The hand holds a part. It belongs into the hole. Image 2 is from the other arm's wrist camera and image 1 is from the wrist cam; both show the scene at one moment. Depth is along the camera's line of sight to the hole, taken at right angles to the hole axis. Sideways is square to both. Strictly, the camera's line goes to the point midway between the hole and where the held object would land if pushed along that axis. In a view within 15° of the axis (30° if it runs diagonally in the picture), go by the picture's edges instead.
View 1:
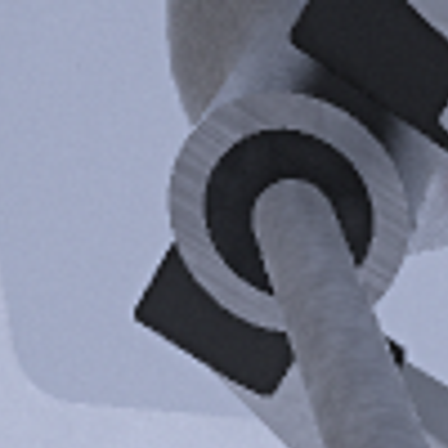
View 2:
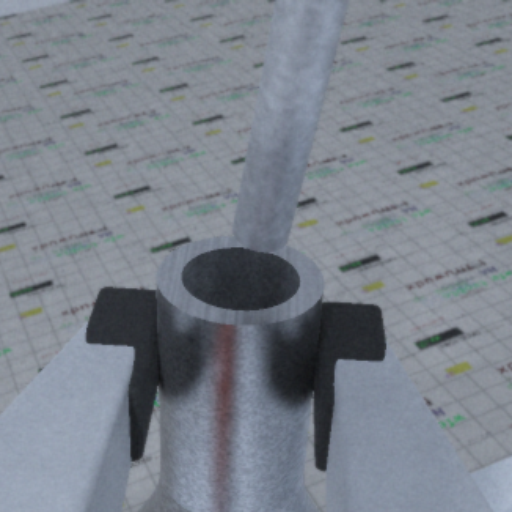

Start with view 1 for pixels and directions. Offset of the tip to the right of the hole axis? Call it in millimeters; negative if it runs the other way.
0.5
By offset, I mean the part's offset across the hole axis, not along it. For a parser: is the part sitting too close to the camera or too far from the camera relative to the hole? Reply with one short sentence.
It is too close to the camera.
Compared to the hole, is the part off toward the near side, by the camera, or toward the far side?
Toward the near side, 2.0 mm.
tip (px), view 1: (293, 220)
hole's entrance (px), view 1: (289, 215)
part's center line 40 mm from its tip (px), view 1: (358, 398)
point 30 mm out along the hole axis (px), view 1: (228, 334)
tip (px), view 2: (260, 232)
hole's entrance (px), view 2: (241, 277)
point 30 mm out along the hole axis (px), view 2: (252, 17)
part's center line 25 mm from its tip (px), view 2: (304, 33)
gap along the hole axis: 6.4 mm
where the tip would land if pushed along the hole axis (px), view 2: (257, 280)
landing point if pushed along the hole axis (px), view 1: (304, 198)
